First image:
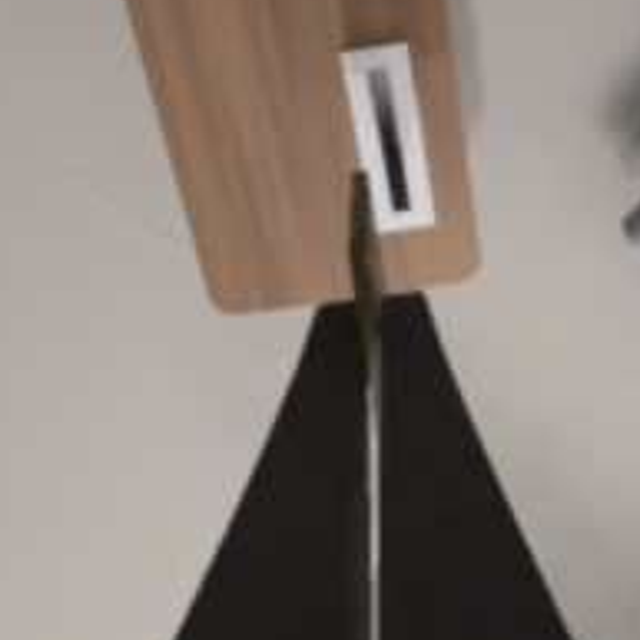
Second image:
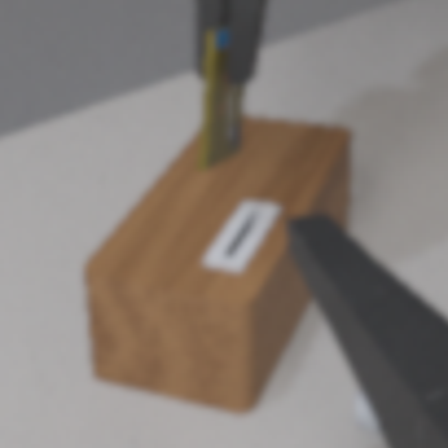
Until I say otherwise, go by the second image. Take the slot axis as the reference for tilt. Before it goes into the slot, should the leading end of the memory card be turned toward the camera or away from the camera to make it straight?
away

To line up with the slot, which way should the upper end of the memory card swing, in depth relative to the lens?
Toward the lens

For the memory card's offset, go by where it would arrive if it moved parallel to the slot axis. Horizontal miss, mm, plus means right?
-5.3 mm

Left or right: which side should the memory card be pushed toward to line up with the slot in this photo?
right

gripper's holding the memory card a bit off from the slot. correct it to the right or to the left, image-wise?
to the right

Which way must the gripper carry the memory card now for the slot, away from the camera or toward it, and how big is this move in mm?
Away from the camera, 2.8 mm.

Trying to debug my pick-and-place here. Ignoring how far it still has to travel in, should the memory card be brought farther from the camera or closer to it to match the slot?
Farther

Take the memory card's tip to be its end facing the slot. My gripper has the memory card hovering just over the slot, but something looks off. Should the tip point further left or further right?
Further right.

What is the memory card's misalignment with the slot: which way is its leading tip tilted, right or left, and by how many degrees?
Left, 5 degrees
